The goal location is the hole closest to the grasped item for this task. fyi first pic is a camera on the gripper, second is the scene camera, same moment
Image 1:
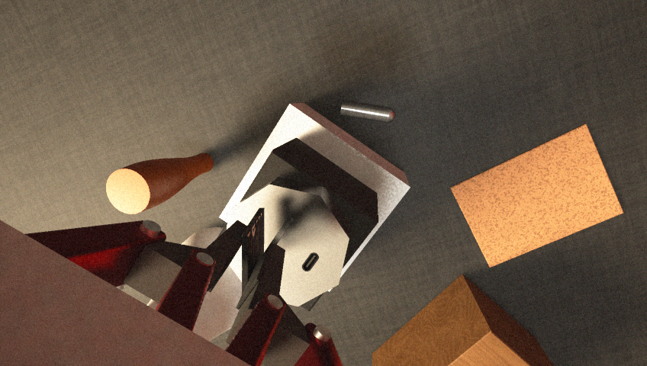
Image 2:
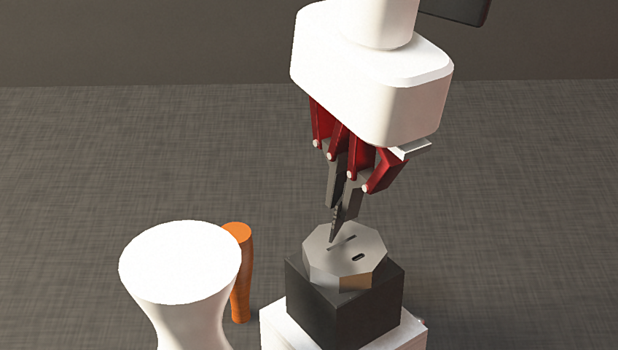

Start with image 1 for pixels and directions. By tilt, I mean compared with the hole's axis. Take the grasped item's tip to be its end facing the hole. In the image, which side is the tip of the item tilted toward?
Left

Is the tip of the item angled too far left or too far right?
Too far left

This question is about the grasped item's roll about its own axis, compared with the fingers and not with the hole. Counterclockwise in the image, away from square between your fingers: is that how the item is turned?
Yes

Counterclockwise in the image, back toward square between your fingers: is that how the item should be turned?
No

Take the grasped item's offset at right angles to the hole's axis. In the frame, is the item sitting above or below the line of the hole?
Above

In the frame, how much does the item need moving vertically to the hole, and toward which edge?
3 mm, toward the bottom edge

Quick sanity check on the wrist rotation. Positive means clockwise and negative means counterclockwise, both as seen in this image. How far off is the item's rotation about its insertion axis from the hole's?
-31°

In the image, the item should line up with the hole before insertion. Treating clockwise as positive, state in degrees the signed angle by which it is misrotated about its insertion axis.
-31°

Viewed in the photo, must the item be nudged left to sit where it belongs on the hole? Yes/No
No

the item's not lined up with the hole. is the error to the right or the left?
to the left
